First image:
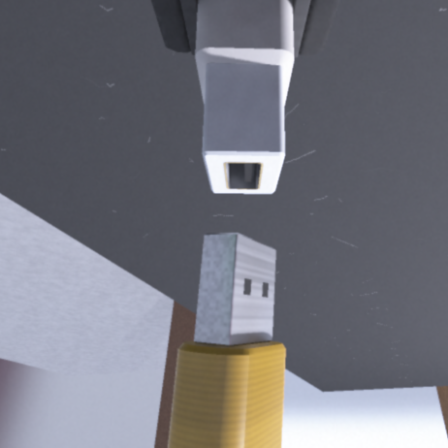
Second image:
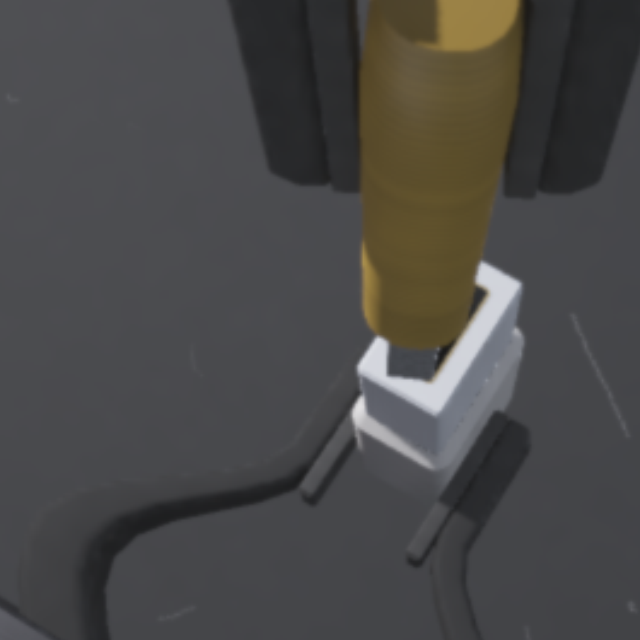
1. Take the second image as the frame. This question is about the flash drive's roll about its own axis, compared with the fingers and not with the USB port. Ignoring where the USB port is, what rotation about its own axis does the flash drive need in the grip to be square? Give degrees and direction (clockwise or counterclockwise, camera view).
4° counterclockwise

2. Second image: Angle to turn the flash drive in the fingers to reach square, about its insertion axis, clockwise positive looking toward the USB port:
-4°

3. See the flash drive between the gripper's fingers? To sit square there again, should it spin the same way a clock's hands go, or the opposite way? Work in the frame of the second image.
It should spin the opposite way to a clock's hands, by 4°.

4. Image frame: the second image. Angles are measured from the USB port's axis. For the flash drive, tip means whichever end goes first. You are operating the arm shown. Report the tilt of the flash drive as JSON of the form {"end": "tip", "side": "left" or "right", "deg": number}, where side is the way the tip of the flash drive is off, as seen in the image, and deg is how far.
{"end": "tip", "side": "left", "deg": 3}

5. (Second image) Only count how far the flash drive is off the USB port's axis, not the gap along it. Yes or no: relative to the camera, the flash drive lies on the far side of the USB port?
No

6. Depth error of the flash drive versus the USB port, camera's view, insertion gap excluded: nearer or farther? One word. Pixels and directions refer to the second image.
nearer

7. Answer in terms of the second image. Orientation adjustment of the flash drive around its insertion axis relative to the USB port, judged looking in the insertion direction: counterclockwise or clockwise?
clockwise

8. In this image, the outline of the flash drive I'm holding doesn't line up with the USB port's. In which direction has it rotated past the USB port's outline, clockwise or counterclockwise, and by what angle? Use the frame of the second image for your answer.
Counterclockwise, 26°.

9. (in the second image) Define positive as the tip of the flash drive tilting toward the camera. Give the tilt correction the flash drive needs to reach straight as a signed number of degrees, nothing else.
2

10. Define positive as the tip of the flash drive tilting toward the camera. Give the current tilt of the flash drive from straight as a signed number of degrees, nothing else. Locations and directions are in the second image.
-2

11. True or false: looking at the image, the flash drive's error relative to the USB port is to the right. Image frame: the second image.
False
